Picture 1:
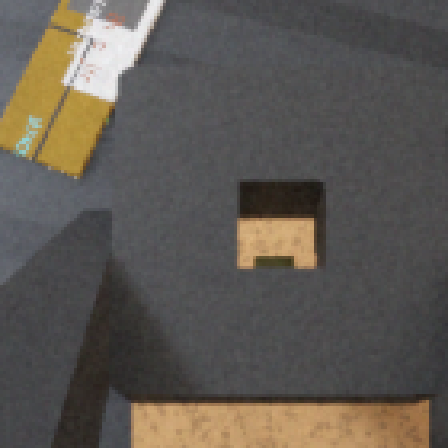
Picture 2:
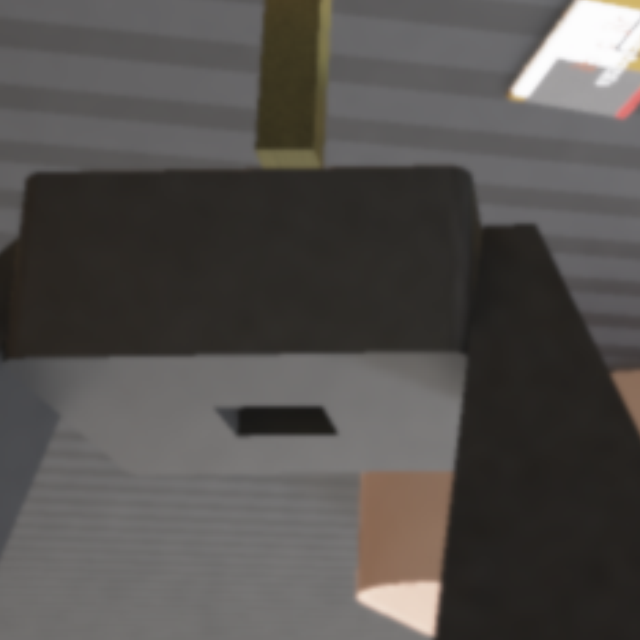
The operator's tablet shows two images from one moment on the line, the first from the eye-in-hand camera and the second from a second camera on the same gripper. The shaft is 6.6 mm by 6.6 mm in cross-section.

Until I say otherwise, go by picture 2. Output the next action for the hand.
It's lined up and straight, so push it straight on.
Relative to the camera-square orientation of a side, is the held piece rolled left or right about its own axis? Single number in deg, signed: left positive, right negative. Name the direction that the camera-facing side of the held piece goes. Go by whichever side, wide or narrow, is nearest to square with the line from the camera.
+12
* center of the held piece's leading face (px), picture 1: [276, 256]
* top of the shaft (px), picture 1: [274, 275]
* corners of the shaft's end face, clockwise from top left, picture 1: [253, 255], [295, 255], [295, 296], [253, 295]
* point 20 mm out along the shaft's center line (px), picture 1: [280, 247]
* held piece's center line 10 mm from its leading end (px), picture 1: [279, 240]
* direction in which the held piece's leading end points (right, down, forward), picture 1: [0.03, 0.18, 0.98]
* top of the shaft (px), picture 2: [289, 162]
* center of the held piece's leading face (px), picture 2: [287, 252]
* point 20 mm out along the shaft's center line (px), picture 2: [280, 327]
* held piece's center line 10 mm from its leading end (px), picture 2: [283, 336]
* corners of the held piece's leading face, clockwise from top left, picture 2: [19, 170], [470, 163], [499, 317], [144, 323]
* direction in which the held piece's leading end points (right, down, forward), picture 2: [-0.01, -0.94, 0.34]
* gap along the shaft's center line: 10.9 mm
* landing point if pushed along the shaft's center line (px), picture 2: [292, 165]
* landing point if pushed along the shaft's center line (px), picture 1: [273, 270]
